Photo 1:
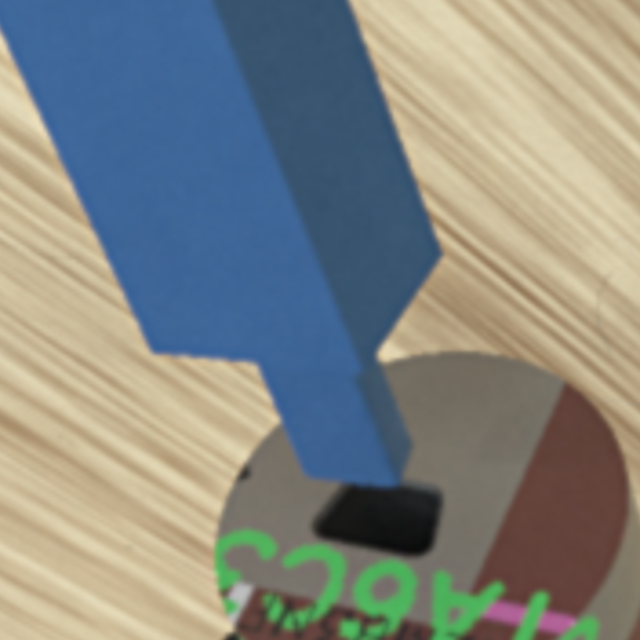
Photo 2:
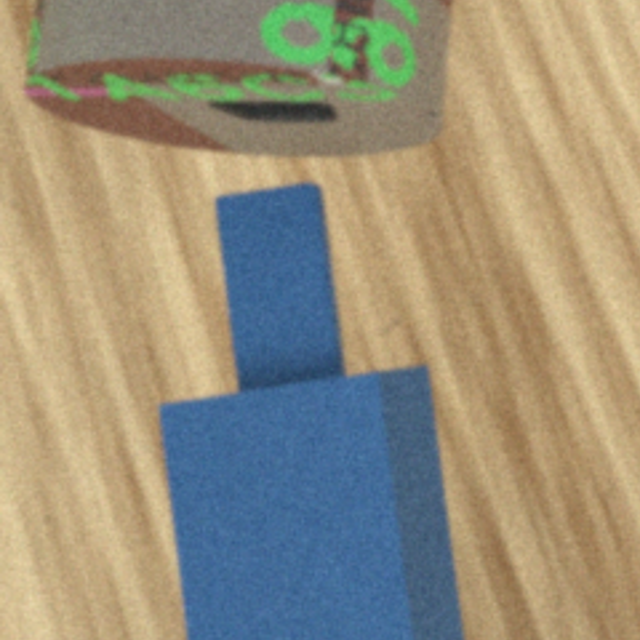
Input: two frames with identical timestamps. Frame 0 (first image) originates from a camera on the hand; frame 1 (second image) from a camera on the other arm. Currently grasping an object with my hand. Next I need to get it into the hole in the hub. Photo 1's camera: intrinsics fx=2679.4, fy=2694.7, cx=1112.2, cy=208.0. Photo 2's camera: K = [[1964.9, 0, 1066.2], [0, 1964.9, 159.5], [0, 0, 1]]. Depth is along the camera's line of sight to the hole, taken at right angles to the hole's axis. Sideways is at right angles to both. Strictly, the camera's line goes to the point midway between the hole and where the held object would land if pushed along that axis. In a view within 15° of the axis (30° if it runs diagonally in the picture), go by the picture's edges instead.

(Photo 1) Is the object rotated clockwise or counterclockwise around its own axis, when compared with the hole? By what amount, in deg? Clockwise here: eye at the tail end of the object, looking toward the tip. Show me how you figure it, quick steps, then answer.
Across its tip, its midline runs from (318, 456) to (412, 466)
Matched to the hole, that would run from (318, 456) to (412, 466)
So it's rolled about 0°
Answer: 0°

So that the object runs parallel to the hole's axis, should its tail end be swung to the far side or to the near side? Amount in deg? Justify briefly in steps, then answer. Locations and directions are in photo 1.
Tip at (365, 461)
30 mm back along its center line: (192, 49)
If it were straight, that would be at (223, 127)
The difference has a component of 95.1 px to the far side
At about 13.92 px/mm, that's 95.1 / 13.92 = 6.8 mm
Its tail end leans asin(6.8 / 30) = 13° that way, so its tip points to the near side
Answer: Near side, 13°
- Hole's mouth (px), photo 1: (383, 512)
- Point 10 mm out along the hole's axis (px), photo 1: (342, 418)
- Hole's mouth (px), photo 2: (279, 111)
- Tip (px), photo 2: (274, 190)
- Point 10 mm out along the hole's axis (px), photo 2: (264, 265)
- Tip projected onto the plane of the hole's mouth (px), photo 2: (281, 113)
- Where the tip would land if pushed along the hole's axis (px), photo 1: (385, 508)

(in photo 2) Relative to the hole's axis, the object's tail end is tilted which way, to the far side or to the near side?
Far side
